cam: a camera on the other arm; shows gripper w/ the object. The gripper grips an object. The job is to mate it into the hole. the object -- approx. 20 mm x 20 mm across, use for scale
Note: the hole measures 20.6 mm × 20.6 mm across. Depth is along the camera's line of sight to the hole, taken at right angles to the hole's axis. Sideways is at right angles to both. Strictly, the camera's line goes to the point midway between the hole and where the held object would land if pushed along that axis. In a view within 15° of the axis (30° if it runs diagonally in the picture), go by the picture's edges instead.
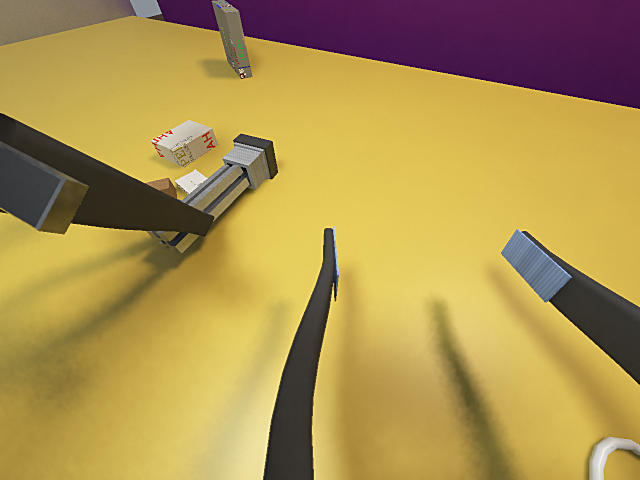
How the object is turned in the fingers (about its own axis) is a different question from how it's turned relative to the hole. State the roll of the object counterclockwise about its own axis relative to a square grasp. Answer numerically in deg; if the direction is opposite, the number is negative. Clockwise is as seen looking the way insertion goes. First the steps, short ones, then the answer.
Across its tip, its midline runs from (231, 165) to (241, 184)
Square in the fingers, that would run from (234, 165) to (238, 183)
So it's rolled about 22° counterclockwise
Answer: +22
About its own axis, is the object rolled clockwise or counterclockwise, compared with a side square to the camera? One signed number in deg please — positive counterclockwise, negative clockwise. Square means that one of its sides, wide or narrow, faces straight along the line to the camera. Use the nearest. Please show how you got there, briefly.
Across its tip, its midline runs from (231, 165) to (241, 184)
Square to the camera, that would run from (228, 166) to (244, 183)
So it's rolled about 27° clockwise
Answer: -27
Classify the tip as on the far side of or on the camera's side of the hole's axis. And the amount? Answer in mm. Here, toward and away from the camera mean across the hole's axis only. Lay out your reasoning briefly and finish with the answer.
Tip at (236, 174), hole at (239, 174)
Gap along the axis ≈ 2.7 mm
Pushed straight in, it lands at (238, 173)
Its miss has a component of 0.2 px towards the camera
Scale that way ≈ 0.62 px/mm
Offset = 0.2 / 0.62 = 0.3 mm
Answer: camera's side, 0.3 mm
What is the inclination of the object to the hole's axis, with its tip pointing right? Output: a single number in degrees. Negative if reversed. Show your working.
Tip at (236, 174)
50 mm back along its center line: (199, 209)
If it were straight, that would be at (200, 211)
The difference has a component of 2.2 px left
At about 1.38 px/mm, that's 2.2 / 1.38 = 1.6 mm
Its back end leans asin(1.6 / 50) = 2° that way, so its tip points right
Answer: +2
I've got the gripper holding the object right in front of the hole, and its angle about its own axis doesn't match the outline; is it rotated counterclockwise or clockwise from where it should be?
It's rotated 16° counterclockwise from where it should be.
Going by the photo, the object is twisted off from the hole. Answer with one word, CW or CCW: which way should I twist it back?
CW
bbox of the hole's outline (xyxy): [226, 162, 251, 186]
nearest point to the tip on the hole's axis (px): (238, 176)
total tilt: 3°
